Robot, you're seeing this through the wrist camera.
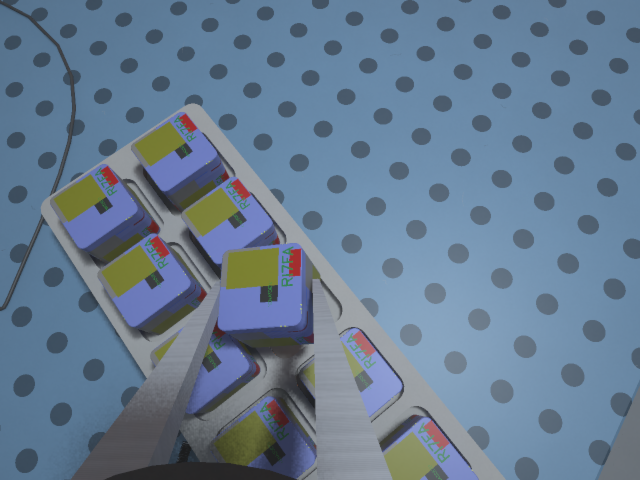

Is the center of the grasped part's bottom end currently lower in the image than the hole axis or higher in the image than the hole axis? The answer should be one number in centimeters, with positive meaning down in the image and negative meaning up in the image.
0.54

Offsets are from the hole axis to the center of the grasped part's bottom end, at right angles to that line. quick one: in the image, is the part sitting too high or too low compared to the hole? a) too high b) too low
b

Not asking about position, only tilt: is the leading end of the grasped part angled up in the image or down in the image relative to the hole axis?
down

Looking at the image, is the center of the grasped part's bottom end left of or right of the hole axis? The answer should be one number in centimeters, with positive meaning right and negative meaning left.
0.02

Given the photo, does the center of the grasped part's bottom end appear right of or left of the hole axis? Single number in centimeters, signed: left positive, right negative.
-0.02

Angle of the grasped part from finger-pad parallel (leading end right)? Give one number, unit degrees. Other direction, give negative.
14
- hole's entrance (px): (290, 305)
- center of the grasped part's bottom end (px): (284, 308)
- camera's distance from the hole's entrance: 21.6 cm
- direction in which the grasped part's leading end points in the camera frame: [0.23, 0.39, 0.89]

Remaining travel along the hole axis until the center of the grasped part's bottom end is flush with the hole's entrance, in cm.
Can't tell exactly when looking along the axis: about 1.70 to 4.00 cm. A side view would help.
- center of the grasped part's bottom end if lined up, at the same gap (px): (284, 294)
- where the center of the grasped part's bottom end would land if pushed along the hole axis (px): (290, 318)
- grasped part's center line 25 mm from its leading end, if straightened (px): (276, 295)
